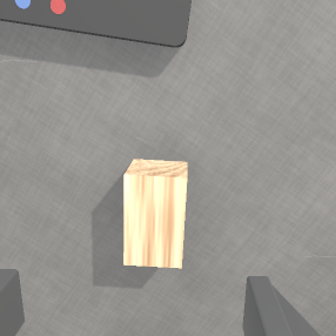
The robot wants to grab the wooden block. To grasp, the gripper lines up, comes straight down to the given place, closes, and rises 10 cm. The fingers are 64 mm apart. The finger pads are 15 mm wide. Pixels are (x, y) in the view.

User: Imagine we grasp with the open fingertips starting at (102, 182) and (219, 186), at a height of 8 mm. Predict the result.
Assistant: It's held firmly, and lifts cleanly.
